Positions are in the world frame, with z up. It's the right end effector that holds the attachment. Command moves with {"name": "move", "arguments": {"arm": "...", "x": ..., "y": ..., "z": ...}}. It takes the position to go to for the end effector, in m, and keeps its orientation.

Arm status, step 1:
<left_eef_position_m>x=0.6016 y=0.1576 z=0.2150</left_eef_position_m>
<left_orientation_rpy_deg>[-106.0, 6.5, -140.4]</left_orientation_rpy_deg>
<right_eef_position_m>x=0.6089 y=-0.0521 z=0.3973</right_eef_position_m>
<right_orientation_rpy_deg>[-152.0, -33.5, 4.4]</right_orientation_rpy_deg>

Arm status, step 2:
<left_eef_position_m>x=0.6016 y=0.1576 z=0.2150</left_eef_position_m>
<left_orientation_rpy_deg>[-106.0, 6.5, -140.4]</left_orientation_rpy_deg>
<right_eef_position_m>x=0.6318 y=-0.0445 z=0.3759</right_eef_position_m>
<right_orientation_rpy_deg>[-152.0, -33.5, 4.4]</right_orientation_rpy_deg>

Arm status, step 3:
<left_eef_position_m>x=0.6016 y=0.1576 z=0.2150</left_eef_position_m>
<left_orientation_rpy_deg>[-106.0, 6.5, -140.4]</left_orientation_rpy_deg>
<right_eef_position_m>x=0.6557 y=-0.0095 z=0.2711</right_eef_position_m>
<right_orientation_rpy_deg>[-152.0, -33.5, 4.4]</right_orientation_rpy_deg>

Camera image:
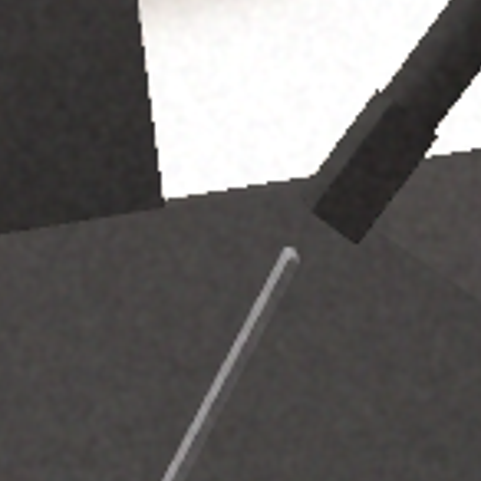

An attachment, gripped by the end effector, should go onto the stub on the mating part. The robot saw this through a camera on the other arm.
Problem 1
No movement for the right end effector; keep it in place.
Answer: {"name": "move", "arguments": {"arm": "right", "x": 0.6557, "y": -0.0095, "z": 0.2711}}
